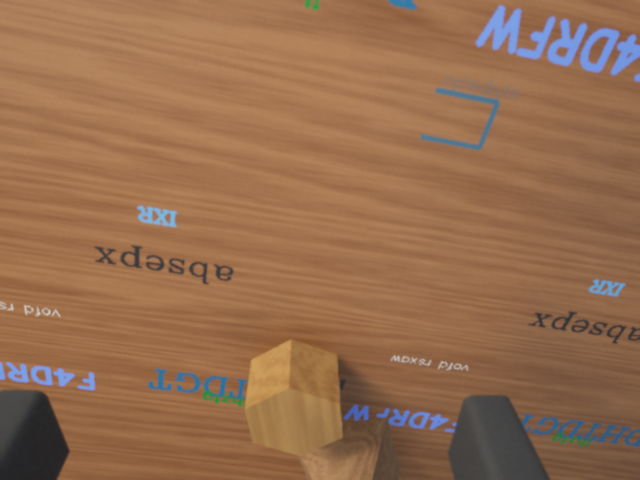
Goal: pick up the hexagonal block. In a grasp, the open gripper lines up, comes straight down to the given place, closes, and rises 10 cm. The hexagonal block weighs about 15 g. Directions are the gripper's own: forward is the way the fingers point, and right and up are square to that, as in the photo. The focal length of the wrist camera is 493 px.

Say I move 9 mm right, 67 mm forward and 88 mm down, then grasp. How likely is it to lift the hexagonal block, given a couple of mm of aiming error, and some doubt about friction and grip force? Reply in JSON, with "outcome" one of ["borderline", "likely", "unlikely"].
{"outcome": "borderline"}
